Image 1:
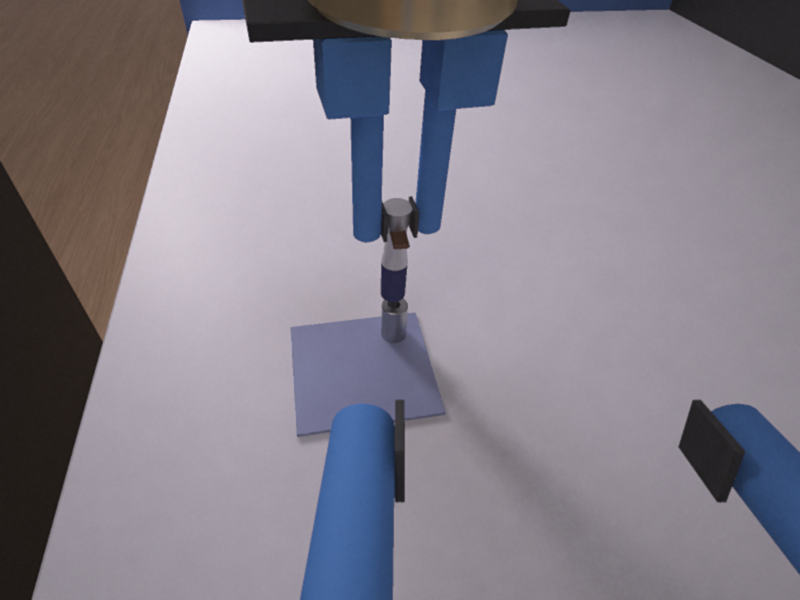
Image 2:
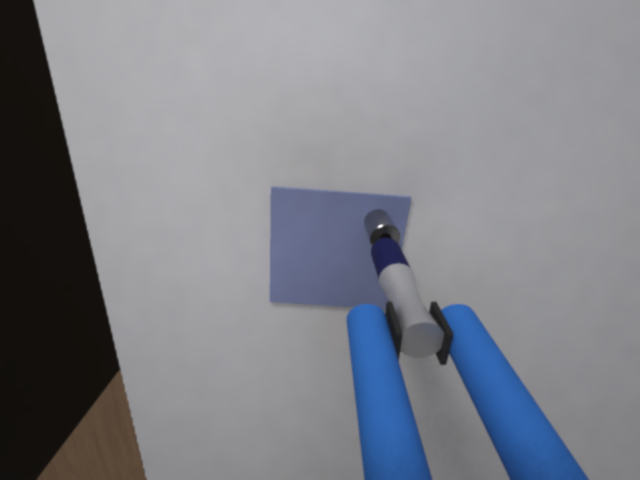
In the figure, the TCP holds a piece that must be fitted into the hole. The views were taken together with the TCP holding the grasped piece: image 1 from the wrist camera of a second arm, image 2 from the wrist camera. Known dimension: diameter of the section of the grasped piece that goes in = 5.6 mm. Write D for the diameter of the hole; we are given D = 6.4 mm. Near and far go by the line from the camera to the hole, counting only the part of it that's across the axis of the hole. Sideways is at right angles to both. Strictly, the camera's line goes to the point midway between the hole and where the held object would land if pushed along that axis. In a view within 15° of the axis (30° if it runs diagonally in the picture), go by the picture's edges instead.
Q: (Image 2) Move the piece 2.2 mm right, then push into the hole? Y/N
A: No. Swing the piece's tail end 2° toward the camera, pivoting on its leading end. Then make that move, and slide it straight in.
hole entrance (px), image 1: [394, 304]
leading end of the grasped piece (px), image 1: [392, 304]
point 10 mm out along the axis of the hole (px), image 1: [395, 291]
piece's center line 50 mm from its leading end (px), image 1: [395, 235]
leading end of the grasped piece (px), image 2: [382, 242]
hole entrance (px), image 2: [385, 239]
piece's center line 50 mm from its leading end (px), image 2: [407, 305]
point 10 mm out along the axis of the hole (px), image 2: [389, 247]
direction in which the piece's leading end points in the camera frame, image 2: [0.00, -0.43, 0.90]
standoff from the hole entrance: 1.9 mm
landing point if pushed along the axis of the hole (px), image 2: [381, 241]
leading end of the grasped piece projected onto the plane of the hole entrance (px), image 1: [392, 306]
